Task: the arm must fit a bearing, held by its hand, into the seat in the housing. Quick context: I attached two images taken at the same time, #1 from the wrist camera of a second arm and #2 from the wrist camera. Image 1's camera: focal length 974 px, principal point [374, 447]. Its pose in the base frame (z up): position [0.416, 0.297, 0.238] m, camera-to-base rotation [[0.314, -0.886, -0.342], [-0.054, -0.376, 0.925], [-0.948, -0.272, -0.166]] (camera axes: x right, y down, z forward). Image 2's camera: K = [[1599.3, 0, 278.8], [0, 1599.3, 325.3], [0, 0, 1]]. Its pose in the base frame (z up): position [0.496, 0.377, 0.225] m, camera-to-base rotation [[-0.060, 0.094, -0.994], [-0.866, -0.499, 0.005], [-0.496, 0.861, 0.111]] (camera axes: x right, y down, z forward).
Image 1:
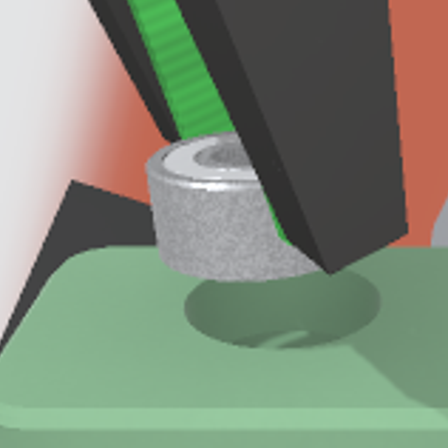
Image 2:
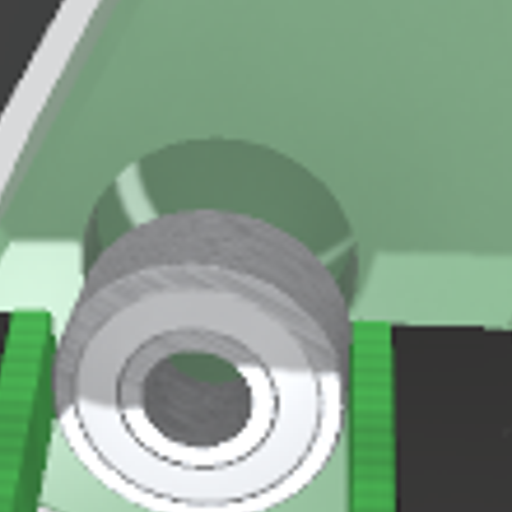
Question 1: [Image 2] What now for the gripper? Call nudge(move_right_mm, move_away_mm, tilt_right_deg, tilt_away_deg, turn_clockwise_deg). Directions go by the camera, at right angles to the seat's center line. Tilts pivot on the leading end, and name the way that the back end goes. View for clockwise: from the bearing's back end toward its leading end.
nudge(-0.2, -1.8, 3, -1, 0)
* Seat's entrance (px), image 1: [283, 301]
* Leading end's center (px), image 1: [259, 243]
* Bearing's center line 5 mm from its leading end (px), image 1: [253, 184]
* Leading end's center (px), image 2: [212, 337]
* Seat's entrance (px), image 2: [219, 268]
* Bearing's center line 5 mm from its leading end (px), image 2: [202, 378]
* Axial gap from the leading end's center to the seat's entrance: 6 mm
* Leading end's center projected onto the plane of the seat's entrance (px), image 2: [218, 294]
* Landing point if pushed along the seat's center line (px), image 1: [263, 305]
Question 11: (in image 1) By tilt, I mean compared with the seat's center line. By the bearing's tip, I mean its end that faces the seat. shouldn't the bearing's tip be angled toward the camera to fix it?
no
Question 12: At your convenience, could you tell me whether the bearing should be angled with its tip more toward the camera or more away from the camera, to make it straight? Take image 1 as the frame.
Away
